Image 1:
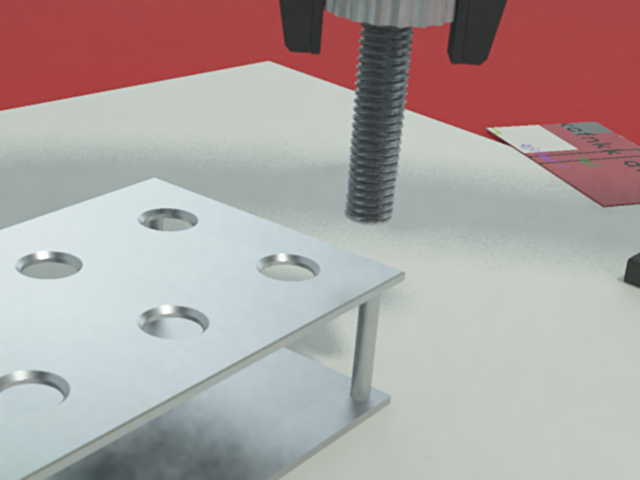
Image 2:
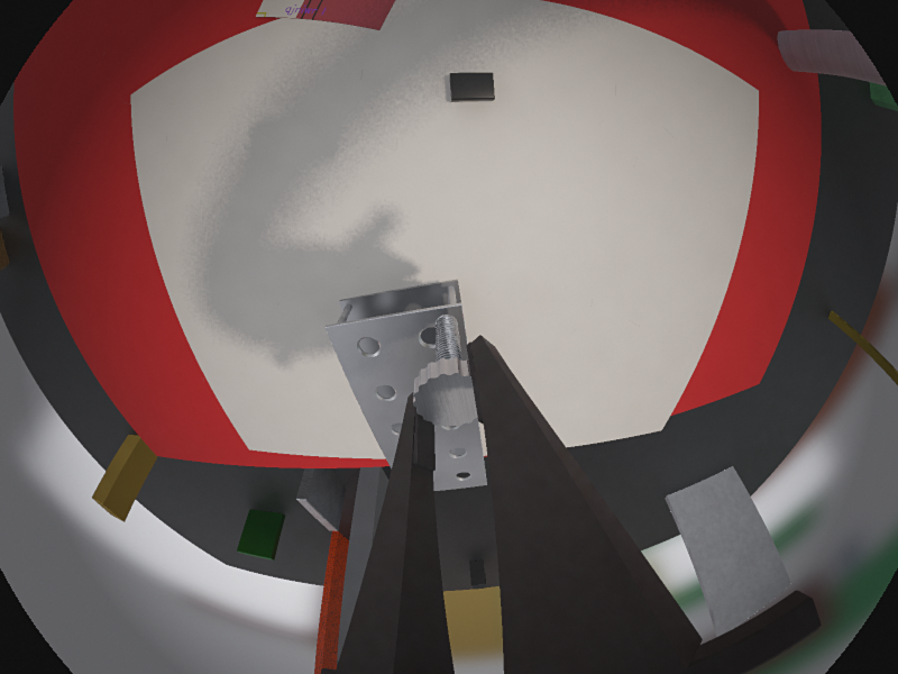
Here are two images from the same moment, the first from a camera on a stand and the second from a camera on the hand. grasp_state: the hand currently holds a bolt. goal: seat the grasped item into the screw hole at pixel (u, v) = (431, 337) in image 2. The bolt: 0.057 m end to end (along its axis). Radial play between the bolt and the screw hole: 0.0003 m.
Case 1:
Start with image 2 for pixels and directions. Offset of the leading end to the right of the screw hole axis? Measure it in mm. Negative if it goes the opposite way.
8.5

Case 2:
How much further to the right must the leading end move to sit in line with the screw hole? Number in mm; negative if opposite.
-8.5

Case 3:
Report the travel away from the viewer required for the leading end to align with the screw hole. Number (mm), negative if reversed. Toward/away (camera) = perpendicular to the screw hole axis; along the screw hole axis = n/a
16.4

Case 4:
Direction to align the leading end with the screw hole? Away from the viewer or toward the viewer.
away
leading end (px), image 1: (368, 216)
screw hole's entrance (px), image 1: (288, 267)
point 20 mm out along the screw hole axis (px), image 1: (294, 187)
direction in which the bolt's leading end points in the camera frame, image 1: [-0.08, 0.91, 0.40]
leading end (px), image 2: (446, 324)
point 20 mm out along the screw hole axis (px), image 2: (430, 358)
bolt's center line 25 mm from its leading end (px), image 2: (448, 352)
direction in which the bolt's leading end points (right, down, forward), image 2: [-0.04, -0.55, 0.84]
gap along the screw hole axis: 12.1 mm
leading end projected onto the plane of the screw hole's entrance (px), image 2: (445, 312)
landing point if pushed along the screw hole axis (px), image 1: (363, 263)
